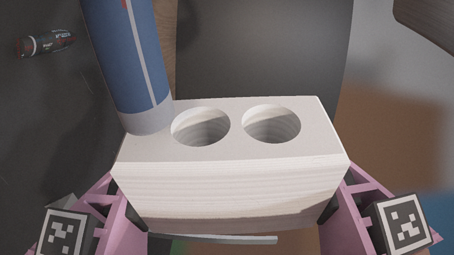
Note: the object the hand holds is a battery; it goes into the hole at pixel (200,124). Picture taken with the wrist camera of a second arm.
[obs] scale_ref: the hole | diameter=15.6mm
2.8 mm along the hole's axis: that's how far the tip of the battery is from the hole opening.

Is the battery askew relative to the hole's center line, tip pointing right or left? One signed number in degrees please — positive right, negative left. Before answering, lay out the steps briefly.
Tip at (148, 117)
20 mm back along its center line: (126, 47)
If it were straight, that would be at (128, 45)
The difference has a component of 1.8 px left
At about 4.57 px/mm, that's 1.8 / 4.57 = 0.4 mm
Its back end leans asin(0.4 / 20) = 1° that way, so its tip points right
So: 1
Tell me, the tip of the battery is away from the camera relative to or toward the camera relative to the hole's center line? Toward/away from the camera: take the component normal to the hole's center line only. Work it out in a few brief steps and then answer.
Tip at (148, 117), hole at (200, 124)
Gap along the axis ≈ 2.8 mm
Pushed straight in, it lands at (151, 125)
Its miss has a component of 10.8 px away from the camera
Scale that way ≈ 2.44 px/mm
Offset = 10.8 / 2.44 = 4.4 mm
So: away
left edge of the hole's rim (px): (170, 132)
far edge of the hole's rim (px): (193, 107)
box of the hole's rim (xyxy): [170, 106, 230, 146]
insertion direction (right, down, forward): [0.04, 0.74, 0.67]
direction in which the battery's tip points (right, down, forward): [0.05, 0.73, 0.69]
